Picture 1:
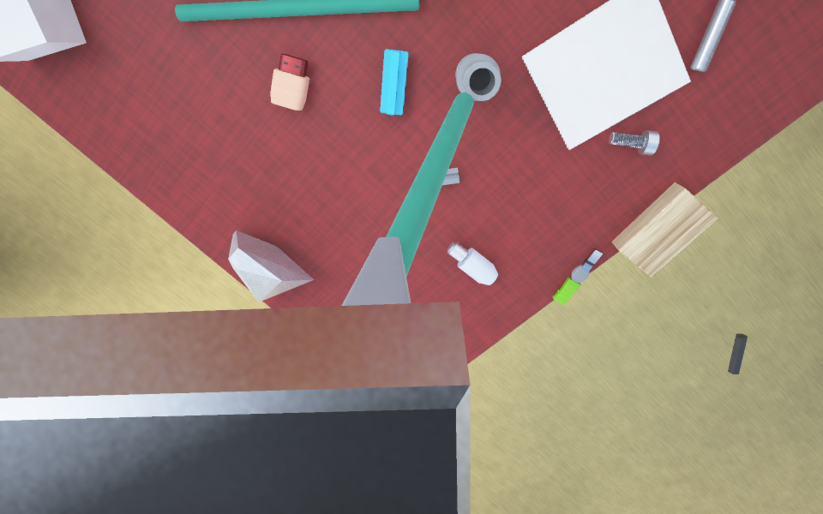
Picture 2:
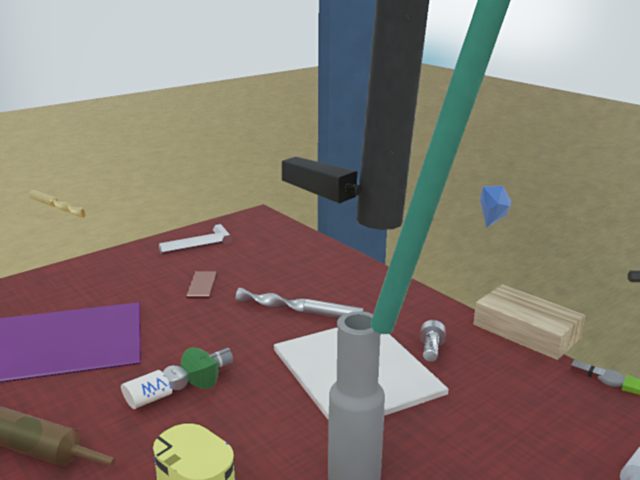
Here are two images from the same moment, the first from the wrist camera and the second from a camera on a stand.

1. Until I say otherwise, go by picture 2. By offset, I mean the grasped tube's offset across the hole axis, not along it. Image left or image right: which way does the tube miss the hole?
Image right
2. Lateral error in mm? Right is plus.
9.1 mm
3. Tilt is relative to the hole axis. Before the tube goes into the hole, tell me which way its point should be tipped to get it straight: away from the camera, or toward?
Toward
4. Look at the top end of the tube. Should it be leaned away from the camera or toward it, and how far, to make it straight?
Away from the camera, 9.3 degrees
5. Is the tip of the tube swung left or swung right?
It's swung left.
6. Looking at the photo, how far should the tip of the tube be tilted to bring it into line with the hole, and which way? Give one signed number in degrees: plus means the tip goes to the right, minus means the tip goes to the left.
12.3°
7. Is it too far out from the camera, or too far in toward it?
Too far in toward the camera, 8.5 mm.
